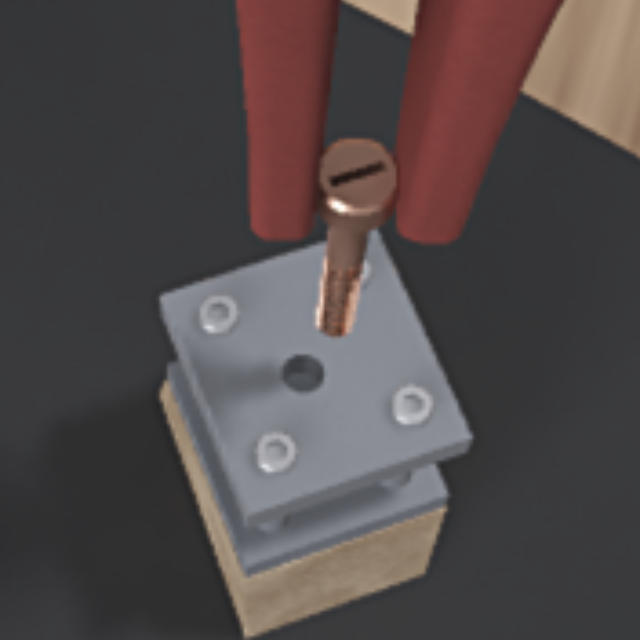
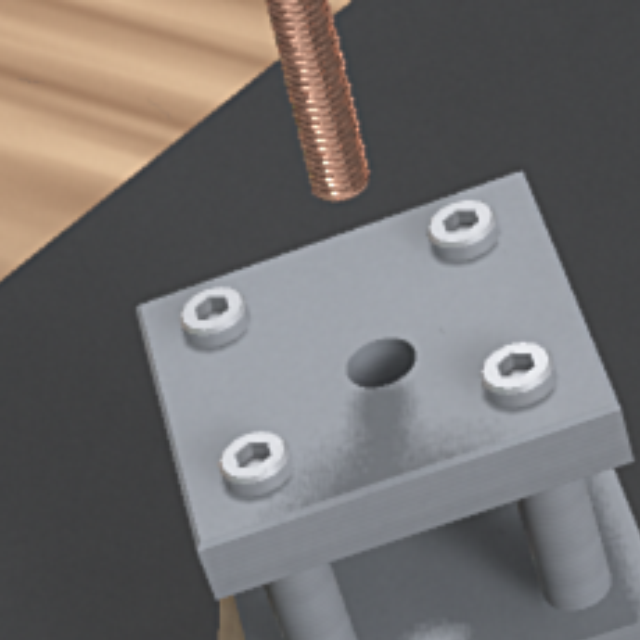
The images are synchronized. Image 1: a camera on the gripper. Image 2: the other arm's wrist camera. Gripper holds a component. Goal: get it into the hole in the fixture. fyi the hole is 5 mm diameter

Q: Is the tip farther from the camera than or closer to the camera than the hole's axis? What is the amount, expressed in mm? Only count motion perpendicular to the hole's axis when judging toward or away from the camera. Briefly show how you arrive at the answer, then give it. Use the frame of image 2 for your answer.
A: Image 2: tip at (341, 183), hole at (381, 362)
Image 1: tip at (334, 321), hole at (303, 373)
Let g be the gap along the axis, d the offset away from image 2's camera, and s the offset to the right in image 2
s ≈ 1.1 mm
In image 2 it looks 12.3 mm out along the axis: 0.77 g + 0.64 d = 12.3
In image 1 it looks 2.8 mm across the axis (right is positive): 0.9 d + 0.44 s = 2.8
Solving: g = 13.8 mm, d = 2.6 mm
Final answer: 2.6 mm farther
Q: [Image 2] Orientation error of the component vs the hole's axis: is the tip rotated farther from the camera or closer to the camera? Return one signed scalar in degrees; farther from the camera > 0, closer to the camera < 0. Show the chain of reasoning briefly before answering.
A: Tip at (341, 183)
10 mm back along its center line: (312, 64)
If it were straight, that would be at (304, 65)
The difference has a component of 2.0 px closer to the camera
At about 8.9 px/mm, that's 2.0 / 8.9 = 0.2 mm
Its tail end leans asin(0.2 / 10) = 1° that way, so its tip points farther from the camera
Final answer: 1
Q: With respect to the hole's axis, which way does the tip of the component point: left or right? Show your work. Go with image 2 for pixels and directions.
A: Tip at (341, 183)
10 mm back along its center line: (312, 64)
If it were straight, that would be at (304, 65)
The difference has a component of 8.0 px right
At about 15.64 px/mm, that's 8.0 / 15.64 = 0.5 mm
Its tail end leans asin(0.5 / 10) = 3° that way, so its tip points left
Final answer: Left
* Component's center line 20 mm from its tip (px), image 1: (347, 239)
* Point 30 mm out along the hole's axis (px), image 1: (316, 247)
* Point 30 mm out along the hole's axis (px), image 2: (271, 16)
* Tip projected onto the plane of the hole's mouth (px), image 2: (388, 335)
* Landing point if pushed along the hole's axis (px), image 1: (327, 374)
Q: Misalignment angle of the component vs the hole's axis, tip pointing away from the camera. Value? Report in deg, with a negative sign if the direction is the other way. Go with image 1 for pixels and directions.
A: 3
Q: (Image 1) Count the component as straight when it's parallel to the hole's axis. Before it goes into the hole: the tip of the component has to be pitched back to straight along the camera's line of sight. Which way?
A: Toward the lens
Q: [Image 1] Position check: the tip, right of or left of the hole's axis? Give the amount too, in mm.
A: 2.8 mm right
